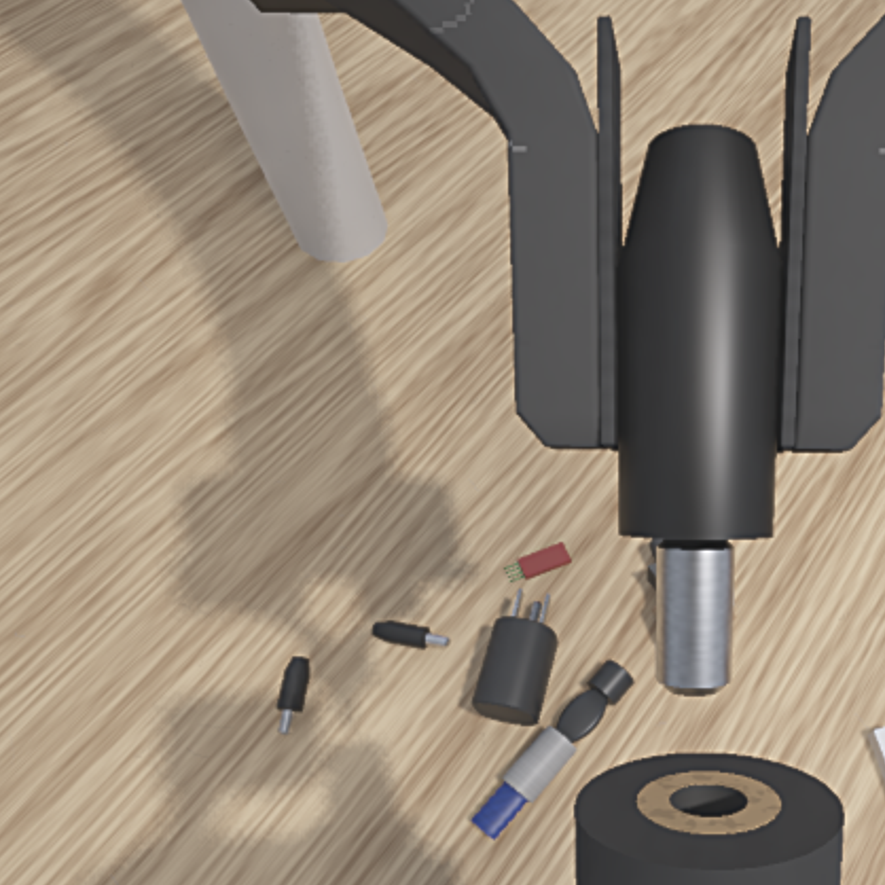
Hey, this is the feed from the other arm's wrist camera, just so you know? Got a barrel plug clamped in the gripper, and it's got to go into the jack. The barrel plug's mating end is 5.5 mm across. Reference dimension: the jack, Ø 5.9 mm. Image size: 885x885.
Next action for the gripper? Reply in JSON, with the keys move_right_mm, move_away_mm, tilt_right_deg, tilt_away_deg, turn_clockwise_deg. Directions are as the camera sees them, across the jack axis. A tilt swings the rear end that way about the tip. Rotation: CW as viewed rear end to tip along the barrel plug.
{"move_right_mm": 1.2, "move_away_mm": 0.0, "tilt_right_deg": 0, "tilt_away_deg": 0, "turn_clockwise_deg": 0}
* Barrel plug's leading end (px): [693, 689]
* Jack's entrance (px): [708, 800]
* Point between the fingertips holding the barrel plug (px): [697, 449]
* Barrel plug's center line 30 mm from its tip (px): [700, 236]
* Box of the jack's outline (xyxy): [669, 784, 748, 817]
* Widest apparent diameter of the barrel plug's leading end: 53 px
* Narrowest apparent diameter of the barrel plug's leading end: 15 px
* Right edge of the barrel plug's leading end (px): [720, 689]
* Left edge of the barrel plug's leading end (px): [667, 688]
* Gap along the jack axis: 9 mm
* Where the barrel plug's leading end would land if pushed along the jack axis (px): [691, 799]
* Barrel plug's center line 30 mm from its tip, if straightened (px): [700, 236]
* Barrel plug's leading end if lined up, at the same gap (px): [710, 689]
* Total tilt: 0°
